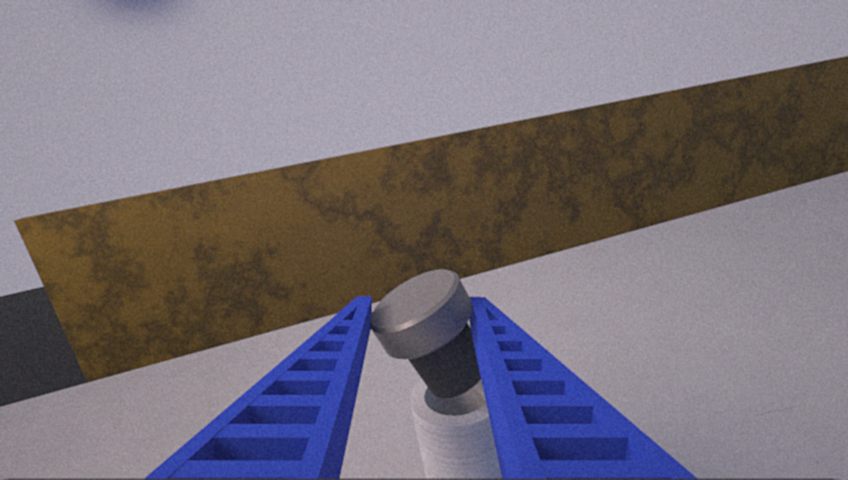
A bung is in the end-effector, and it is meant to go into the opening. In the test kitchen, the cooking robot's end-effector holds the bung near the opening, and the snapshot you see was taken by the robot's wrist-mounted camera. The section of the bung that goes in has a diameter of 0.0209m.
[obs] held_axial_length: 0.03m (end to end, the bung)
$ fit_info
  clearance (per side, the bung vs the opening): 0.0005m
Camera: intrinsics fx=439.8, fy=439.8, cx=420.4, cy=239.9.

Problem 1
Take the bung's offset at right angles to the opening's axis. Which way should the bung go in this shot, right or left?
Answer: It should go left.
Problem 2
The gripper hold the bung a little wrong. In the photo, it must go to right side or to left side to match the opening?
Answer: Left side
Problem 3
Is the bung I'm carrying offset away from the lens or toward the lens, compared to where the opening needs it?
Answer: It's offset toward the lens.
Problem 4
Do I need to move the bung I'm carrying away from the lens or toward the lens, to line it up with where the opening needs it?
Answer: I need to move it away from the lens.
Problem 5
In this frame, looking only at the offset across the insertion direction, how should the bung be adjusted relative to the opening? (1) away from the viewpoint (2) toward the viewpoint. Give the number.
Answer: 1
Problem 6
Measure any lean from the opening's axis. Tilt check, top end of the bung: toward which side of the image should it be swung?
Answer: Right
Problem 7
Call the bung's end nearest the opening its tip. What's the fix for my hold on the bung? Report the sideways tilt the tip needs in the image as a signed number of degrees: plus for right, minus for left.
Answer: -19°
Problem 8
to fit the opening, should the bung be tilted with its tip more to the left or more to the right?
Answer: left
